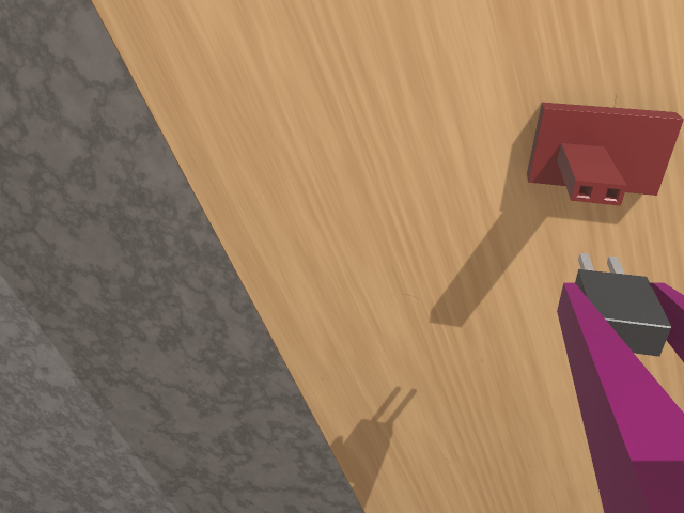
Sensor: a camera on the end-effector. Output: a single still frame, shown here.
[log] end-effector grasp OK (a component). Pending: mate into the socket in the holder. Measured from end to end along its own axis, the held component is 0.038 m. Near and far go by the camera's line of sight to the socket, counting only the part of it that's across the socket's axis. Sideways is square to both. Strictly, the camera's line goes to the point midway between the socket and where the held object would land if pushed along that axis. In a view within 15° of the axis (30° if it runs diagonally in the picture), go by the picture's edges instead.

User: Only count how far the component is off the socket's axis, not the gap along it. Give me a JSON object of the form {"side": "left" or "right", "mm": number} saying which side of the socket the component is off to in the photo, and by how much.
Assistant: {"side": "left", "mm": 7.0}

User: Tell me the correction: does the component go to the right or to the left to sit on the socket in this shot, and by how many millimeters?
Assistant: To the right, 7.0 millimeters

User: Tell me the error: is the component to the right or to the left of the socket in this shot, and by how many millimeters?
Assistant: To the left, 7.0 millimeters

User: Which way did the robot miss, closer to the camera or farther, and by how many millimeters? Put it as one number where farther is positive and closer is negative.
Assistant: +11.6 mm

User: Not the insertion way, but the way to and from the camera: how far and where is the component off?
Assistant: 11.6 mm too far from the camera

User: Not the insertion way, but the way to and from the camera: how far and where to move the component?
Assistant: 11.6 mm closer to the camera
